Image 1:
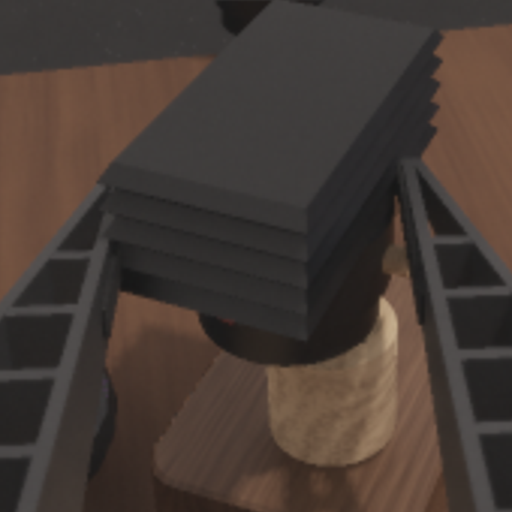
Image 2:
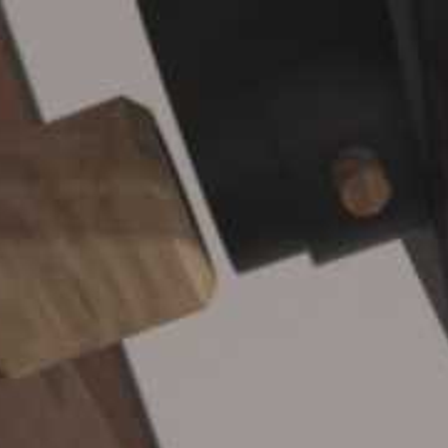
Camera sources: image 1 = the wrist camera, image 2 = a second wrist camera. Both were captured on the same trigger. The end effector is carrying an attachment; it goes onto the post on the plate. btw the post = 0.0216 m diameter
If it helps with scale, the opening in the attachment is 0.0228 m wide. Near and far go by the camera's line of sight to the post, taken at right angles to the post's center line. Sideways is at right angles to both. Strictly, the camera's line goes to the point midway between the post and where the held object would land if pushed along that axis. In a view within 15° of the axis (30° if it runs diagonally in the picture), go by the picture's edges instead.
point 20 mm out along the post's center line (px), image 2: (368,130)
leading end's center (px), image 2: (187,135)
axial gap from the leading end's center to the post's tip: 2 mm
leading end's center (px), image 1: (288,306)
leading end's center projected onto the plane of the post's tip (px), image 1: (289,317)
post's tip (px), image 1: (330,314)
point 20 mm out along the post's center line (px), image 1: (328,214)
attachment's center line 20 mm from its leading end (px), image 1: (288,204)
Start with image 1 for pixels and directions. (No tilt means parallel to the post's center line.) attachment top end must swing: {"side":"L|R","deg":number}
{"side":"L","deg":2}
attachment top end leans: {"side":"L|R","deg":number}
{"side":"R","deg":2}
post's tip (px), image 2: (185,198)
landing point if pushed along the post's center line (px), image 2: (165,144)
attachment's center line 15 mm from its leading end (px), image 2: (324,89)
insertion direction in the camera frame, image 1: [-0.01, 0.85, 0.52]
